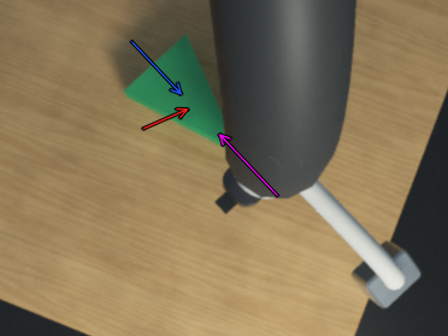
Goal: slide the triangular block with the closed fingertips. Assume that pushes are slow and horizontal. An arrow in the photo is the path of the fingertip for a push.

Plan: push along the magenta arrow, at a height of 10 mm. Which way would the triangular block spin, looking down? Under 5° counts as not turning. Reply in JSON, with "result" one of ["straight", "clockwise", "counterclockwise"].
{"result": "straight"}
